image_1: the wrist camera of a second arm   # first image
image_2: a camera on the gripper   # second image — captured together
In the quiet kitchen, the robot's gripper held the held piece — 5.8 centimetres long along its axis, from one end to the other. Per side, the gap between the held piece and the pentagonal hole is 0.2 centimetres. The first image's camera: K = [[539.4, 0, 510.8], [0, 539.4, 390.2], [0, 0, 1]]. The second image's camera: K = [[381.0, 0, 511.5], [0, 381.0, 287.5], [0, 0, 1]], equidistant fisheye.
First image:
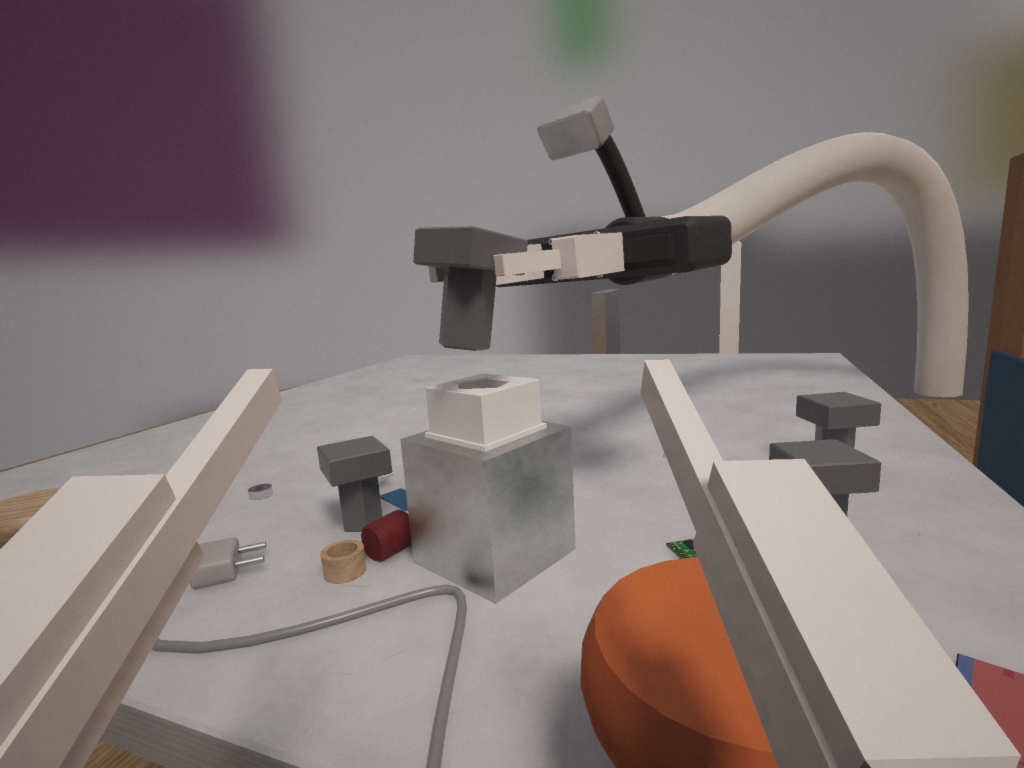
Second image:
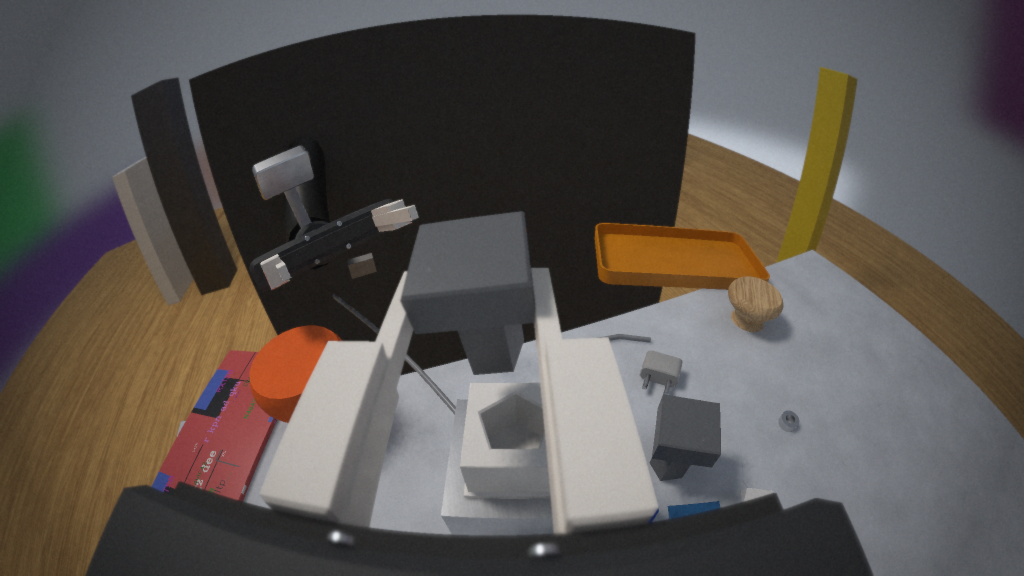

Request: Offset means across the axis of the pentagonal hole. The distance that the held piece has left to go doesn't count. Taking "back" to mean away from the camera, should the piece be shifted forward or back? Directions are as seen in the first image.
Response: back
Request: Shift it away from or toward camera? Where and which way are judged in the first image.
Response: Away
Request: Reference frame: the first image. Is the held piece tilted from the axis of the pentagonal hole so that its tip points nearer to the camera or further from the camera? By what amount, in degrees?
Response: nearer, 3 degrees
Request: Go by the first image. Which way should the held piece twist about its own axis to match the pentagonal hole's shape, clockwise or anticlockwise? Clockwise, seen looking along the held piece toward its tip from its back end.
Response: clockwise
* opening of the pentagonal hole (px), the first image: [482, 383]
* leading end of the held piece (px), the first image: [463, 347]
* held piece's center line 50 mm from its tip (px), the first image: [471, 249]
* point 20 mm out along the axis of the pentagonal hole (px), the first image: [479, 348]
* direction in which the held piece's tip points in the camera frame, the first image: [-0.10, 0.98, 0.15]
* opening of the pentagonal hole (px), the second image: [515, 421]
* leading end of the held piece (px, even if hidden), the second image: [493, 352]
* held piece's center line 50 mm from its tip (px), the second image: [471, 267]
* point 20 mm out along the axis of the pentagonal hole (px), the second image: [513, 394]
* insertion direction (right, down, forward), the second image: [0.04, 0.81, 0.58]
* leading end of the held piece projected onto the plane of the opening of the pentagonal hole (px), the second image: [497, 386]
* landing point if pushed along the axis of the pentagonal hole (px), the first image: [466, 391]
